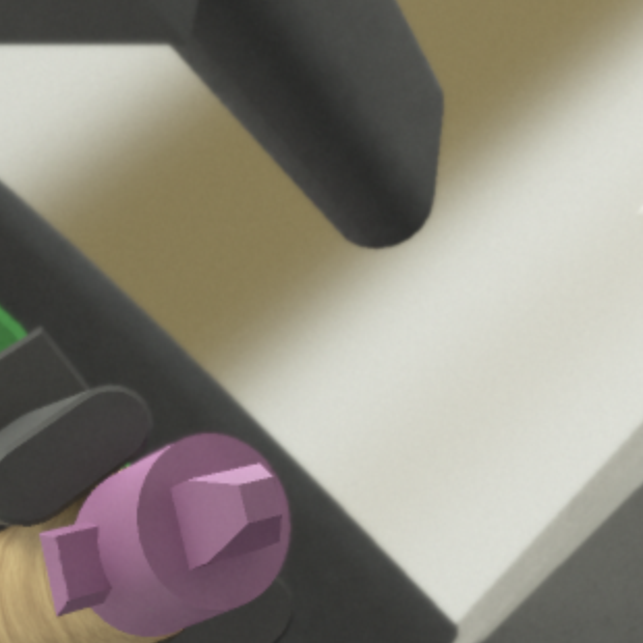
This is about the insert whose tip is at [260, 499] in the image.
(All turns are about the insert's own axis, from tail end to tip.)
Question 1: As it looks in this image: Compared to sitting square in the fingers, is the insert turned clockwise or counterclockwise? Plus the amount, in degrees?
clockwise, 26°
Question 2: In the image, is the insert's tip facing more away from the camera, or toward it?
toward
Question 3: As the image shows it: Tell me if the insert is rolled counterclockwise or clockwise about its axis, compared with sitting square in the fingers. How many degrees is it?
clockwise, 26°
